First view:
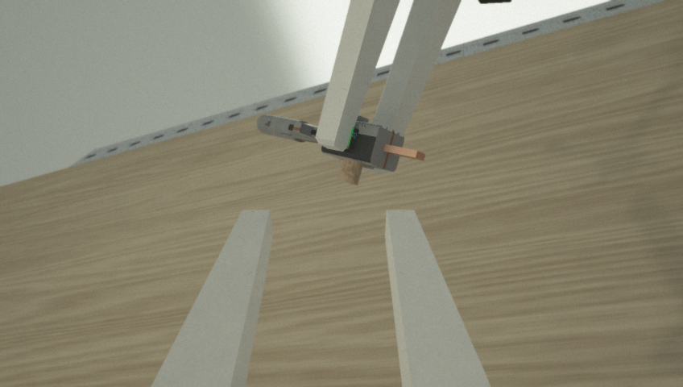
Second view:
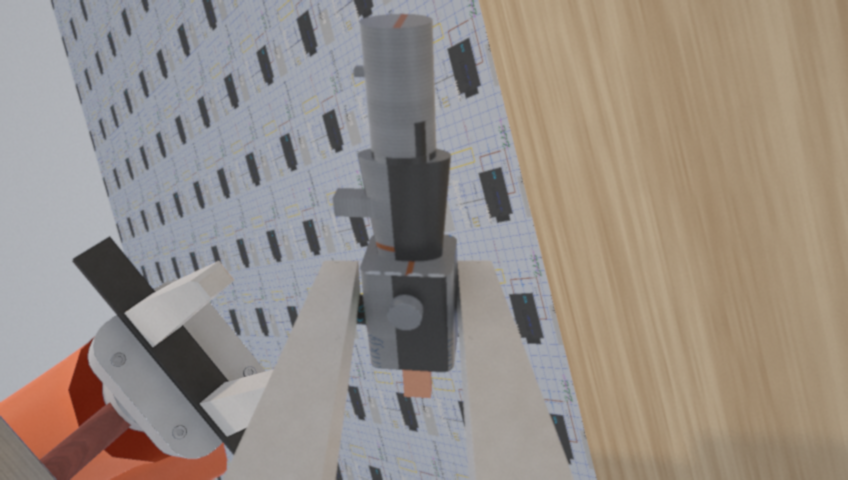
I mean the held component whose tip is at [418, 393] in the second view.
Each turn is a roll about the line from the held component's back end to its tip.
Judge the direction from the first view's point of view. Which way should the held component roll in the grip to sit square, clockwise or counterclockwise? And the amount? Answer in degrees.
Clockwise, 7°
